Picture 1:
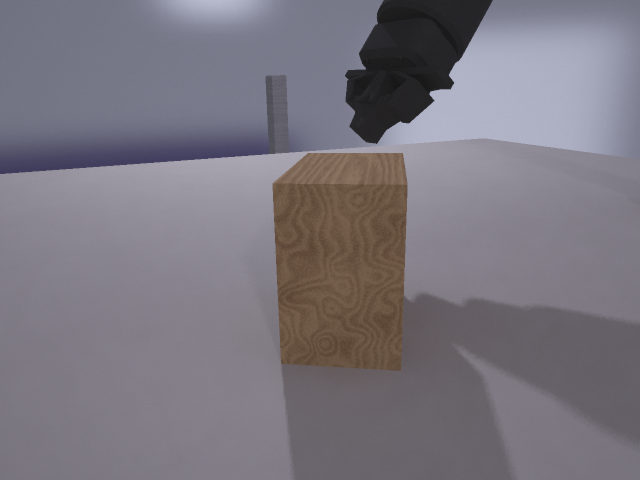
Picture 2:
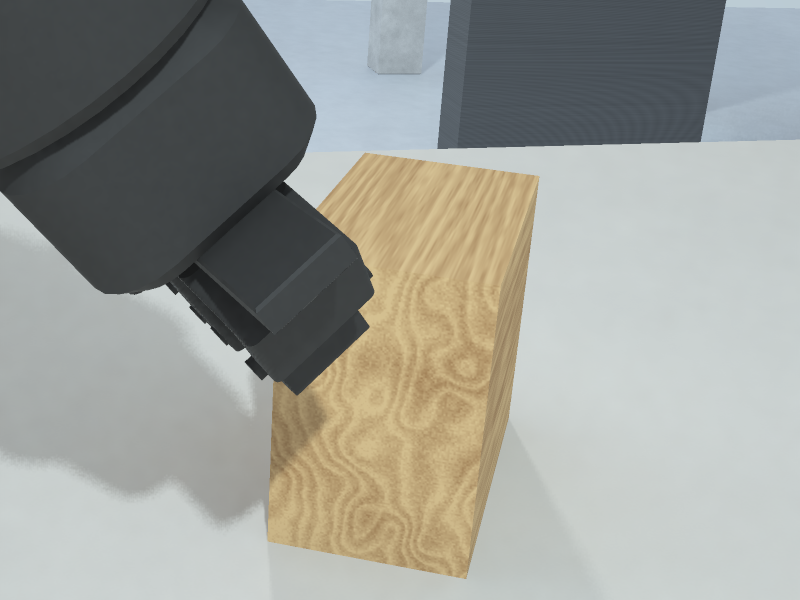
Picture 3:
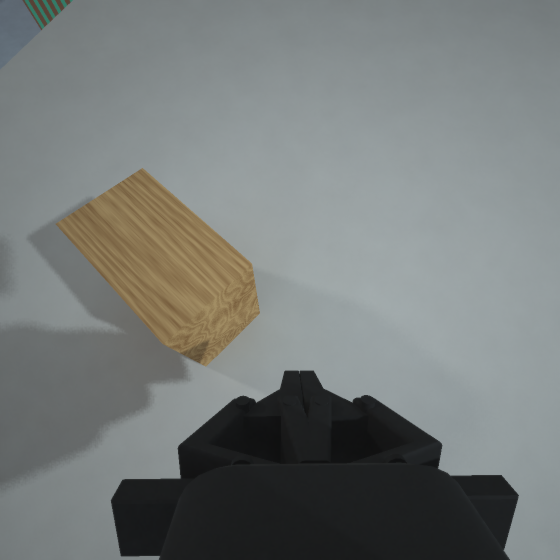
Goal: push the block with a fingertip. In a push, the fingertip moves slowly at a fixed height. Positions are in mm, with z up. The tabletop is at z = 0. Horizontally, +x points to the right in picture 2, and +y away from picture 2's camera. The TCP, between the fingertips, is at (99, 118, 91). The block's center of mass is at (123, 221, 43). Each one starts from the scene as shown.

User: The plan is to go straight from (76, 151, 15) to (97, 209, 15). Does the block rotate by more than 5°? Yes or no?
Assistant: Yes

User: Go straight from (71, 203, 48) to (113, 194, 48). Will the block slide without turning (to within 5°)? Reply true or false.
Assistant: false

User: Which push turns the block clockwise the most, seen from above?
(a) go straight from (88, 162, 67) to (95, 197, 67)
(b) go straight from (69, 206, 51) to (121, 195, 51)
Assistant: (a)

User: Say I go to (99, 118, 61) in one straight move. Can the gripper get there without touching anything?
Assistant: Yes.

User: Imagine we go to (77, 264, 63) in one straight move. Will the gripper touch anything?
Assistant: Yes
